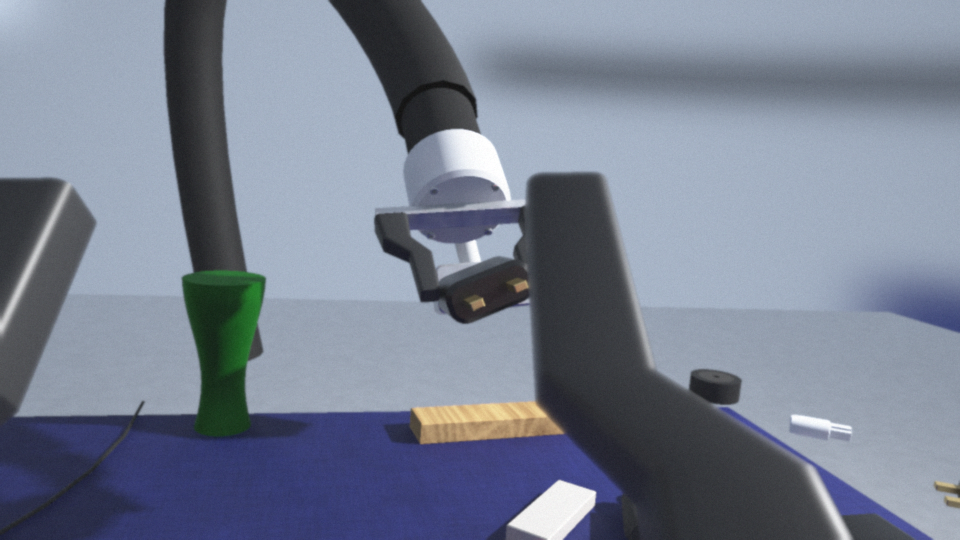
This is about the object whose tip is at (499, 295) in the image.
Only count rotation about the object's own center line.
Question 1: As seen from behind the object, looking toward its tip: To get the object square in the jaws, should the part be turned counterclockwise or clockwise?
Counterclockwise

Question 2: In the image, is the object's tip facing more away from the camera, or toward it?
Toward

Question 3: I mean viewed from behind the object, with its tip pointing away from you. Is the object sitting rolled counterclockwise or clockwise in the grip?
Clockwise
